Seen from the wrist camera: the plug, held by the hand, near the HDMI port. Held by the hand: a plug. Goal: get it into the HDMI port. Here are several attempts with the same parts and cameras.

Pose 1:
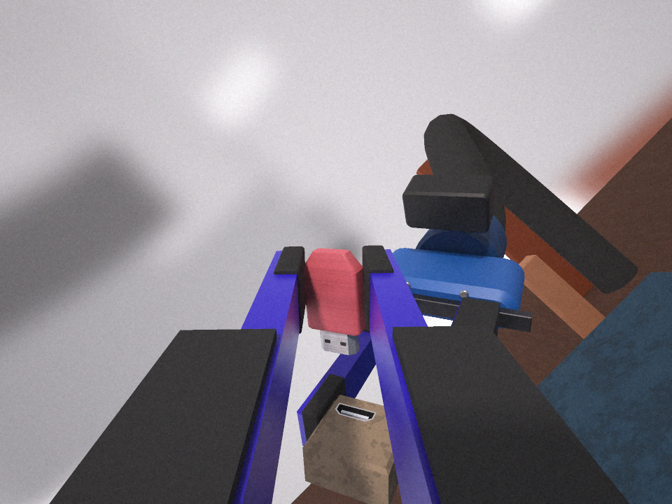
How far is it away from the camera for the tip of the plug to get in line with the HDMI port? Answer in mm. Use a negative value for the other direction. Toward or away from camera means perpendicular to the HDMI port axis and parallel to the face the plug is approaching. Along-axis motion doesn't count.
2
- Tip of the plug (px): (339, 350)
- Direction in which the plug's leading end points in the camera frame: [0.08, 0.96, 0.27]

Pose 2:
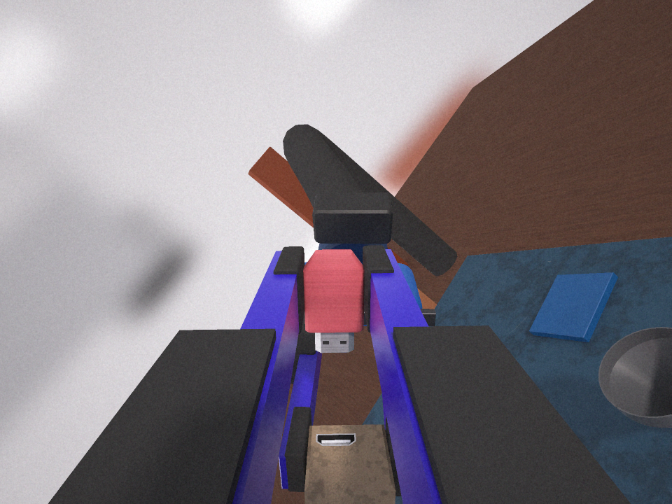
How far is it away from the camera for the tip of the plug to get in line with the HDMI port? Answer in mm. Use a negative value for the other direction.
0
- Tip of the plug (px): (334, 349)
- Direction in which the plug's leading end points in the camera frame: [0.01, 0.95, 0.30]

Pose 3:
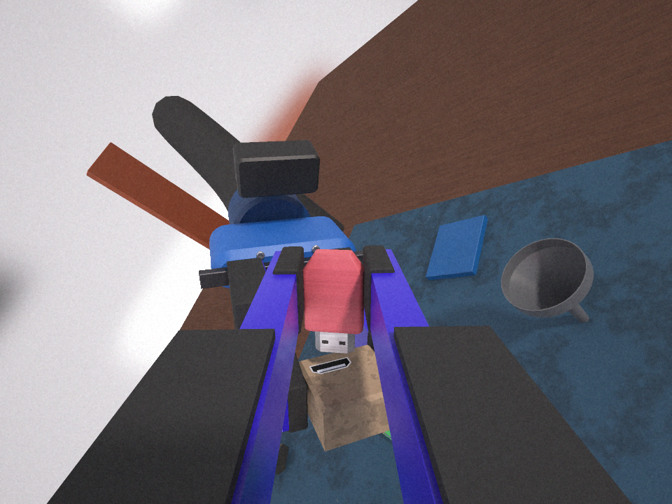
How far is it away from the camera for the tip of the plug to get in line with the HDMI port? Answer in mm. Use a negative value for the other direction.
3
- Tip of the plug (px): (334, 349)
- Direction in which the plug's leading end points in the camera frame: [0.01, 0.95, 0.30]

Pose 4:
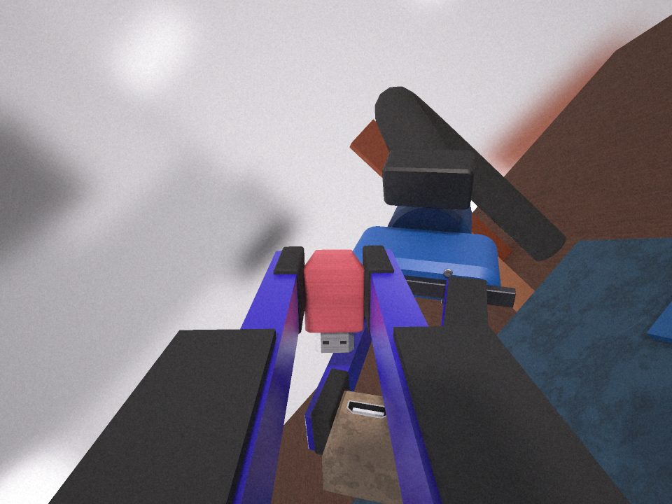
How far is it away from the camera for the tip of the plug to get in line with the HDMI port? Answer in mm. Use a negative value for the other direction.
-9
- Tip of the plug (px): (334, 349)
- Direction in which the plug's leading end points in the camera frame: [0.01, 0.95, 0.30]

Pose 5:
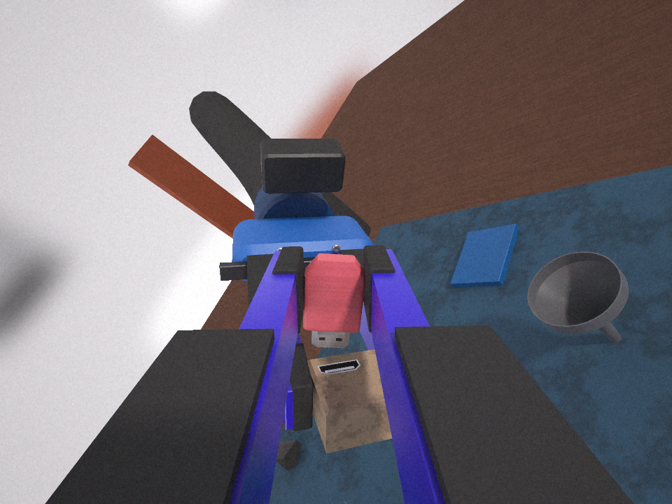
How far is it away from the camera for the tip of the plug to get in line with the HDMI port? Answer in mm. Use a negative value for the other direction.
-4
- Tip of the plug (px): (330, 343)
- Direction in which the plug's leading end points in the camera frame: [-0.06, 0.88, 0.48]

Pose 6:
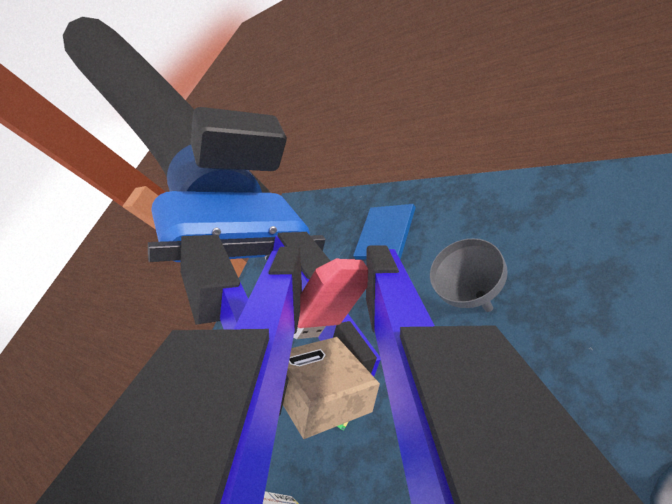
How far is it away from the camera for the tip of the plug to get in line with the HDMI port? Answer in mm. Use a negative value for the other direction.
2
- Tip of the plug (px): (305, 333)
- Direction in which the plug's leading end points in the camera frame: [-0.45, 0.72, 0.52]

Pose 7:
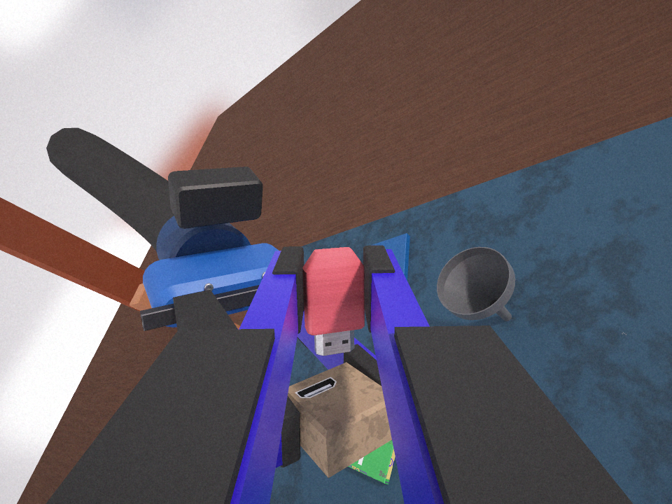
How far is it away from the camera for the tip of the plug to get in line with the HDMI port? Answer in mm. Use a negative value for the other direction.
0
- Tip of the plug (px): (335, 351)
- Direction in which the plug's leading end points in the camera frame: [0.02, 0.97, 0.24]

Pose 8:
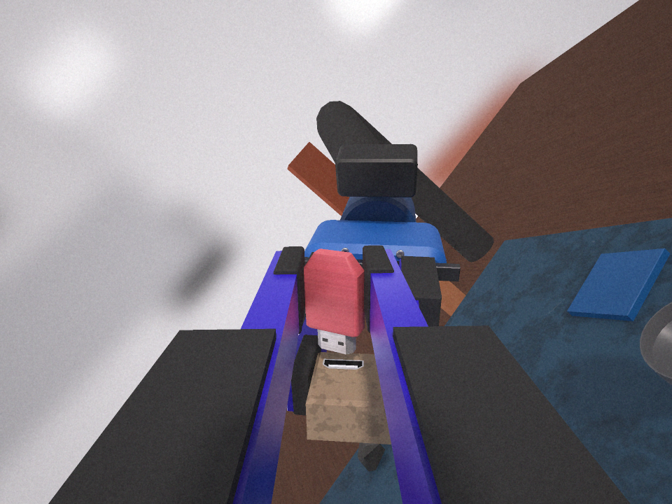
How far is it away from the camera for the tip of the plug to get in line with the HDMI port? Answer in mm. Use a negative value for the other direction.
5
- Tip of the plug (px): (335, 348)
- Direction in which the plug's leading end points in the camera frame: [0.03, 0.94, 0.34]
